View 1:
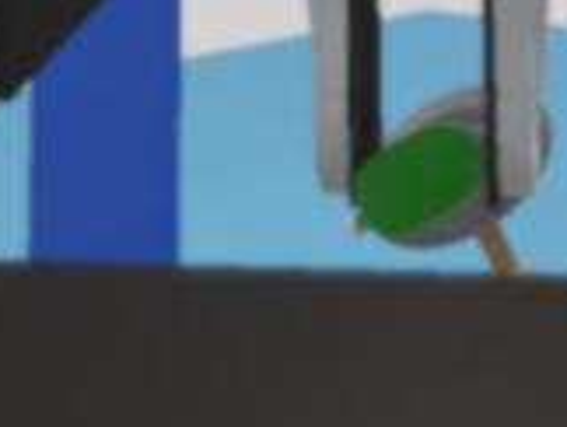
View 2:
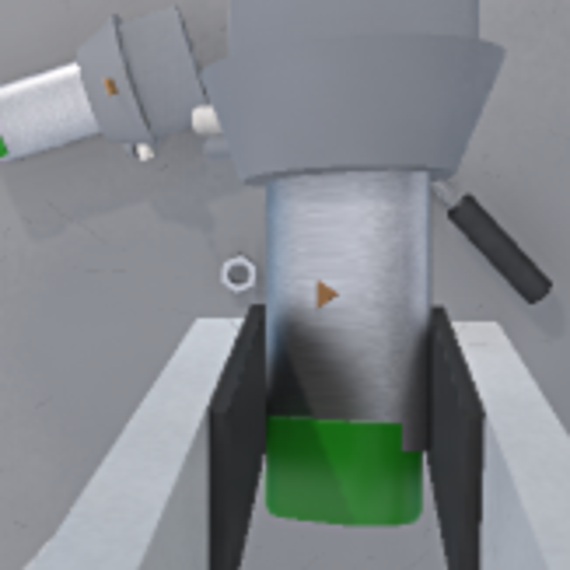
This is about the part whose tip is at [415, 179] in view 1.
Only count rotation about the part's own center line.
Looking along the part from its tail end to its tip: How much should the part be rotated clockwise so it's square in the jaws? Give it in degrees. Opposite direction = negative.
-29
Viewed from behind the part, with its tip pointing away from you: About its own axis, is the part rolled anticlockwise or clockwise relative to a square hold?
clockwise
